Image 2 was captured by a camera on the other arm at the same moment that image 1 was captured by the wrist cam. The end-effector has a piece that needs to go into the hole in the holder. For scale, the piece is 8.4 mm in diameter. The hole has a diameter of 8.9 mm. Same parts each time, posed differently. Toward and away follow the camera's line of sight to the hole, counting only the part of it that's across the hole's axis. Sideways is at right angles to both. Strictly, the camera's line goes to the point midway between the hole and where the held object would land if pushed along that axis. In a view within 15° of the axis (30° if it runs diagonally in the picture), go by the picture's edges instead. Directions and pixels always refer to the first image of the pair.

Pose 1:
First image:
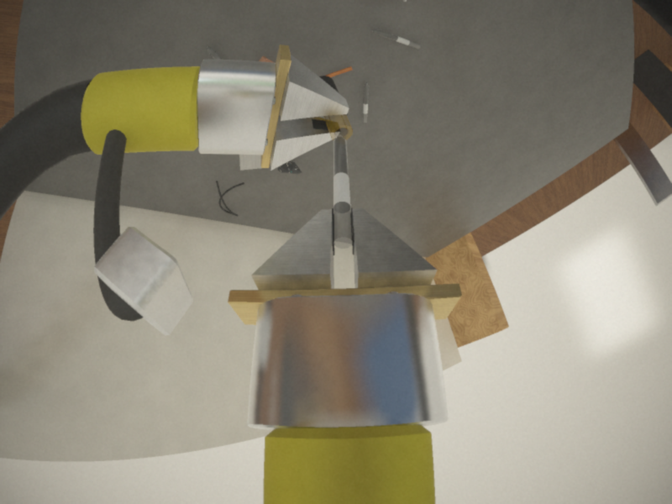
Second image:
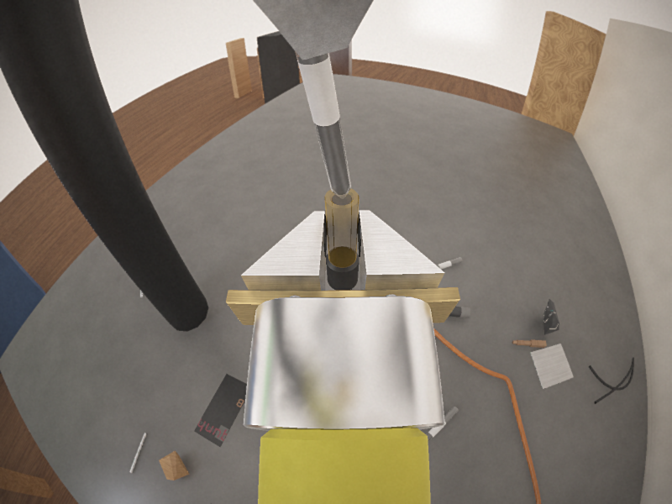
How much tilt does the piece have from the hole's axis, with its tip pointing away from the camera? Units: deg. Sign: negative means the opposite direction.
14

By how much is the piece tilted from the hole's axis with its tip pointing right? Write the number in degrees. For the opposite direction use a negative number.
9

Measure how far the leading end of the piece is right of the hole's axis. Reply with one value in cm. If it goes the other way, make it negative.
-0.18

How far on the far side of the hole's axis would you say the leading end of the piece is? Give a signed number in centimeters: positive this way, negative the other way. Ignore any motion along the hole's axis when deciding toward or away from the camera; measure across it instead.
-0.06
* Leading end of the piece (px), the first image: (339, 135)

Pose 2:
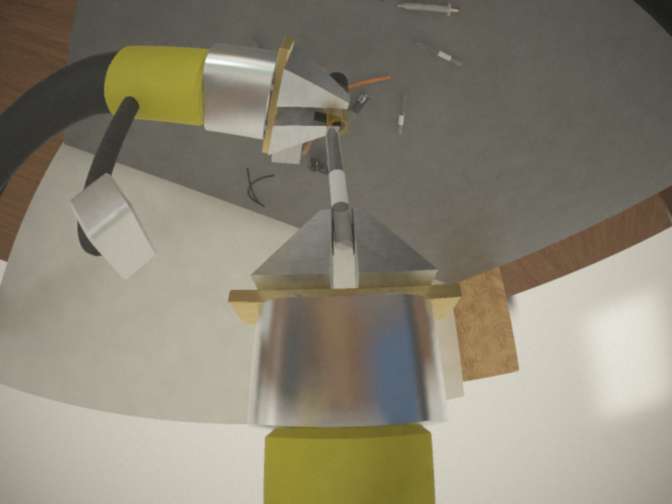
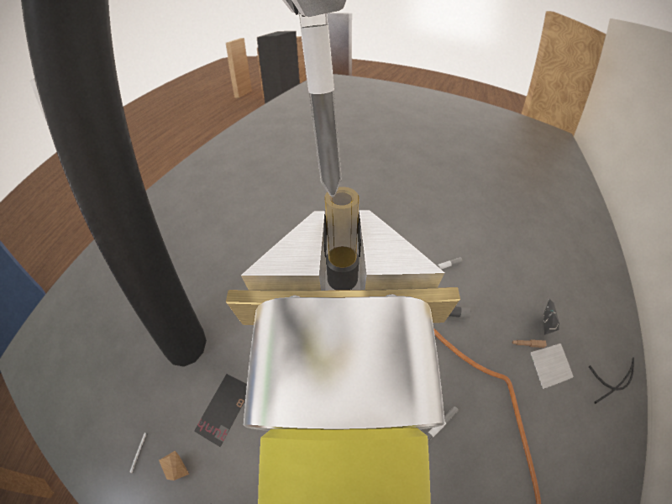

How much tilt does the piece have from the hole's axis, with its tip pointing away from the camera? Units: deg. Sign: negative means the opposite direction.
2

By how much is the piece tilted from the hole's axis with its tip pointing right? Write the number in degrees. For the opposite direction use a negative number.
-4

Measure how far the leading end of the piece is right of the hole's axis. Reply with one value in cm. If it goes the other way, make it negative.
-0.43

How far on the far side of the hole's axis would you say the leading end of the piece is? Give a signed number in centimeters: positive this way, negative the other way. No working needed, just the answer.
-0.51
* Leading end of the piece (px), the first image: (331, 126)

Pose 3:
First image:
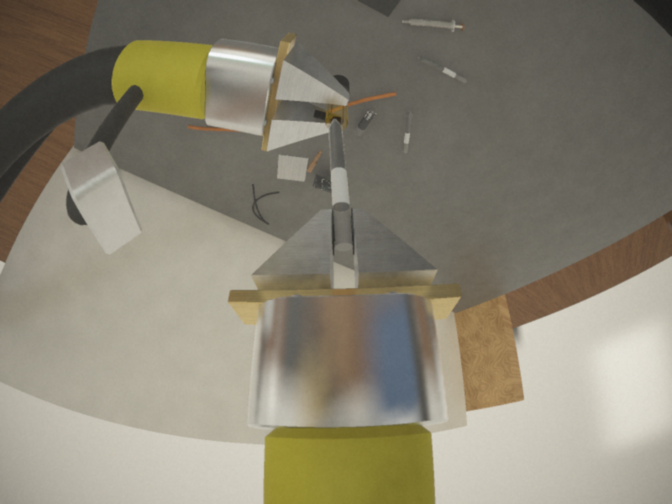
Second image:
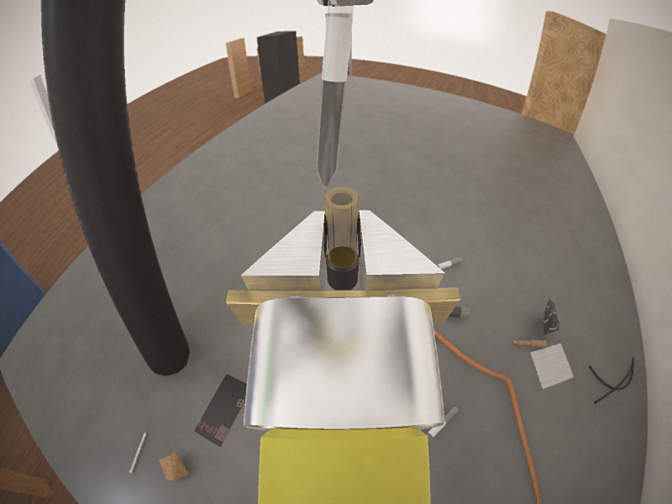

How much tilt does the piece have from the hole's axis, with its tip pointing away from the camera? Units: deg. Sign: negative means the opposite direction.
-7

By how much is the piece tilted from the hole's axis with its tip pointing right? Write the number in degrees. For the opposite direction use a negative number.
-5

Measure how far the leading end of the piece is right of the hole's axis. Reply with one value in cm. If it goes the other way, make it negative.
-0.13

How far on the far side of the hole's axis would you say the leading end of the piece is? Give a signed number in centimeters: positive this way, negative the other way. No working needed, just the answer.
-0.72
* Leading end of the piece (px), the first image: (334, 120)

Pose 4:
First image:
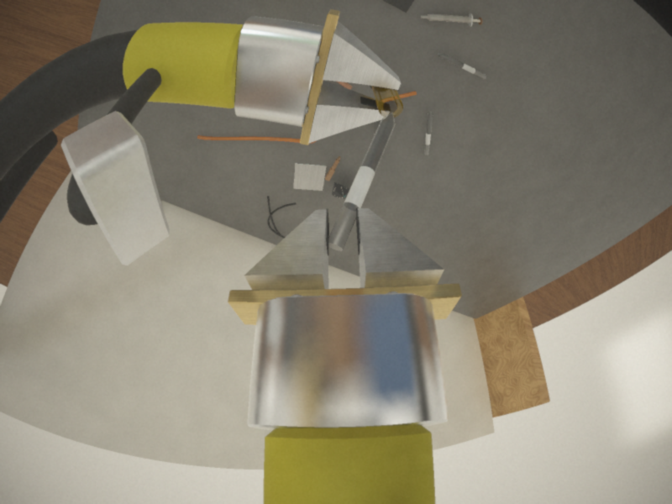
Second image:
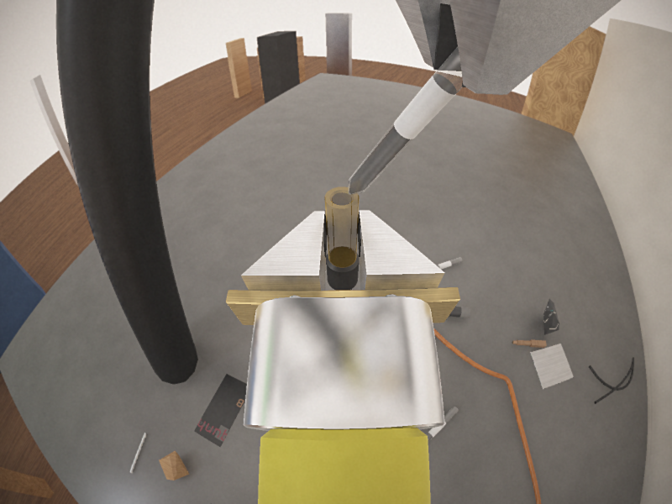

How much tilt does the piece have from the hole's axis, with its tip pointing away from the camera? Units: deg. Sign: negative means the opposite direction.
-9

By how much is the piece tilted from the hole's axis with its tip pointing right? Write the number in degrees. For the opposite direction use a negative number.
28

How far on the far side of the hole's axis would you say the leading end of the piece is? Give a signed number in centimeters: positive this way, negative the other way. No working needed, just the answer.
0.41
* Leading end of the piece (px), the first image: (391, 114)

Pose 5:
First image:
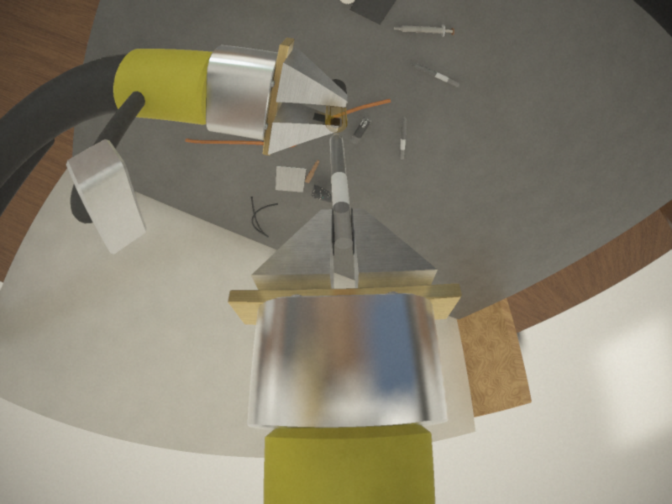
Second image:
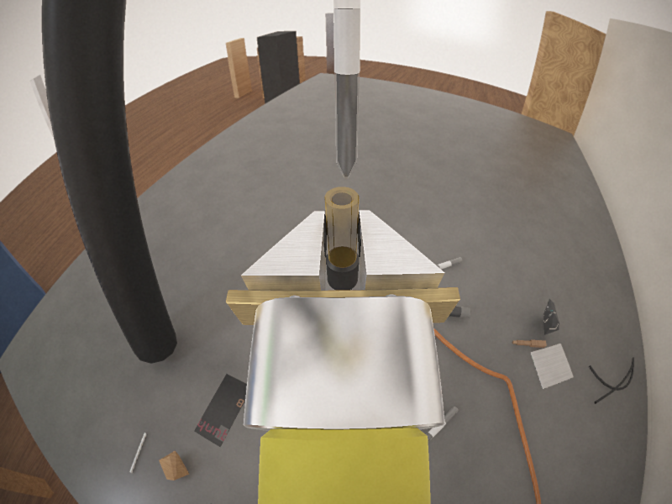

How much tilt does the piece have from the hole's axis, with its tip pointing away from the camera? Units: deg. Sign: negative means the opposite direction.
-1

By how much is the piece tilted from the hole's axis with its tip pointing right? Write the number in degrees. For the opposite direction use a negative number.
-2

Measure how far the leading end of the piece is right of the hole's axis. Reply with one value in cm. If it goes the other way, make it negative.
-0.05

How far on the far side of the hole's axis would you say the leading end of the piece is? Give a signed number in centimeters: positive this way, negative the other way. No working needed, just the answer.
0.19
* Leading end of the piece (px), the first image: (335, 134)
